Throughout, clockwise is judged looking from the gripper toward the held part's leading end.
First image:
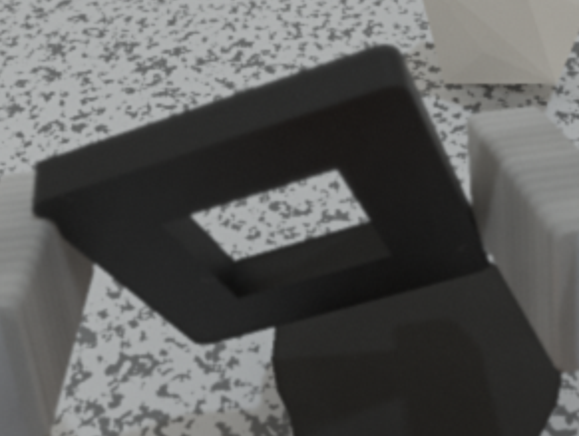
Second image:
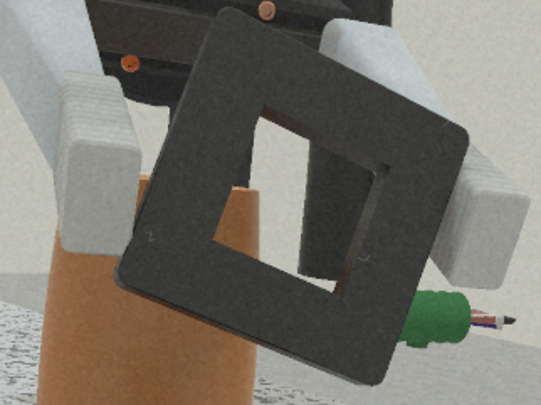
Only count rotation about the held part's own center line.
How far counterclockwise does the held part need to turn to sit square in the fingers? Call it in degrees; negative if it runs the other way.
-18.1
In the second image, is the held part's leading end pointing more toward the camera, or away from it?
toward
